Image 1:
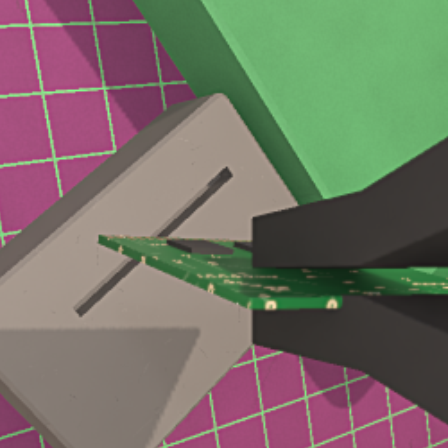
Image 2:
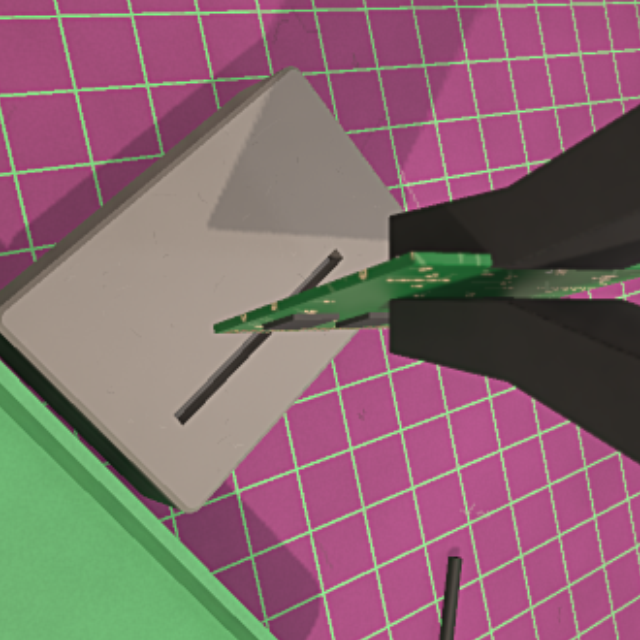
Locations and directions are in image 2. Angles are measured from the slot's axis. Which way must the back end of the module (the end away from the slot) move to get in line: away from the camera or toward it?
Toward it
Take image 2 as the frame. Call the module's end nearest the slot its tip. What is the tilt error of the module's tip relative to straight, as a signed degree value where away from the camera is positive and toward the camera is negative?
-2°
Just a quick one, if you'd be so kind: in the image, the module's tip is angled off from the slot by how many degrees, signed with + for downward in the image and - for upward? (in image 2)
+8°
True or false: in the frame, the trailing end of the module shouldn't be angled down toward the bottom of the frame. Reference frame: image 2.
False
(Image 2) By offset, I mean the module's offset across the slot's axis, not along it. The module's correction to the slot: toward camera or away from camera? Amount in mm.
Toward camera, 1.0 mm.
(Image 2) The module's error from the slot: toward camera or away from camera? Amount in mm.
Away from camera, 1.0 mm.
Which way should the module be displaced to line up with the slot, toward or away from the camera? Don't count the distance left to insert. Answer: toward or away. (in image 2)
toward
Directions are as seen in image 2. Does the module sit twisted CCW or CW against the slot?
It sits twisted 42° CW.
